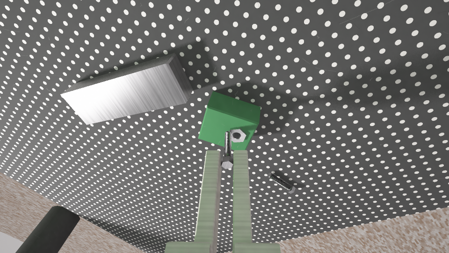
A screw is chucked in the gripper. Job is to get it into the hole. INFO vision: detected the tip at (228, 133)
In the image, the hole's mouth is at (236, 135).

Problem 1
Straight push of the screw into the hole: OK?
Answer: No. Tilt the screw's back end 8° to the left, pivoting on its tip. Shift the screw 6.5 mm to the right and 1.3 mm further from the camera. Then push it straight in.
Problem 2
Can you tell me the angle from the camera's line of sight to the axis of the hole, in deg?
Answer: 43
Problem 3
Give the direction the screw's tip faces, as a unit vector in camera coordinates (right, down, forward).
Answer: [0.04, -0.64, 0.77]
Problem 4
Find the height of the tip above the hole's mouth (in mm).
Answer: 0.5
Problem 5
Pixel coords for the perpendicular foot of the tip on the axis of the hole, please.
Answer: (236, 136)
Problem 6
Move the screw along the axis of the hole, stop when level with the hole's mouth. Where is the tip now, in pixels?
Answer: (228, 132)
